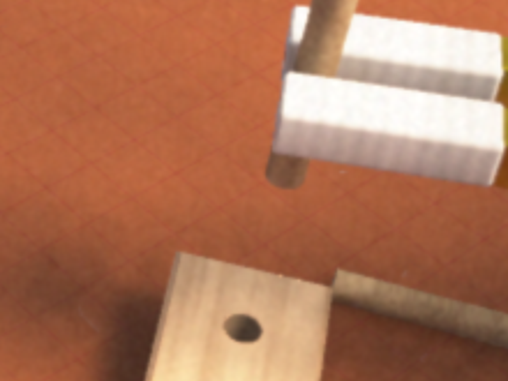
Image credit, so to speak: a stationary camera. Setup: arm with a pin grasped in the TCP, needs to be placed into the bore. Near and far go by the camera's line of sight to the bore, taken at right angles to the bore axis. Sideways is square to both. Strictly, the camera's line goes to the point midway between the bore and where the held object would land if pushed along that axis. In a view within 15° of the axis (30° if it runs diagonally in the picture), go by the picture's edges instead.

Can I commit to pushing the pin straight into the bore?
Yes. It's lined up and straight, so guide it straight in.
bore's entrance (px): [242, 327]
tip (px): [284, 175]
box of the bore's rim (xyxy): [223, 313, 261, 342]
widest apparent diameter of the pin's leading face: 40 px
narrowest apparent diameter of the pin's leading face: 26 px
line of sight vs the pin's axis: 47.7°
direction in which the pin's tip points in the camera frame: [-0.02, 0.72, 0.69]
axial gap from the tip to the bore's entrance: 37.5 mm
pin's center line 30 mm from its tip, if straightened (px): [325, 29]
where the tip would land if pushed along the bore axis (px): [241, 327]
